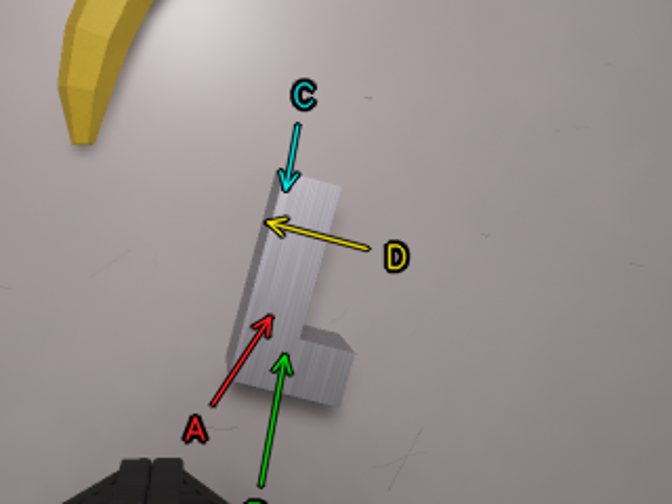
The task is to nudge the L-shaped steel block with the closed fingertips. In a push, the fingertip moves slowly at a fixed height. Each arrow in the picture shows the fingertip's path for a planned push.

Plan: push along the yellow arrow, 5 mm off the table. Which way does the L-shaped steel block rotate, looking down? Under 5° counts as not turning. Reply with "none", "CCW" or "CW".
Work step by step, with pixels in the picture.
The push goes from [367, 248] to [268, 222].
In the picture, it goes mostly left.
The center of mass is at [286, 296]. Projected to the push's height, it's at [283, 291].
The push's line passes above the center of mass.
Pushing left, above the center of mass, turns it counterclockwise.
Answer: CCW
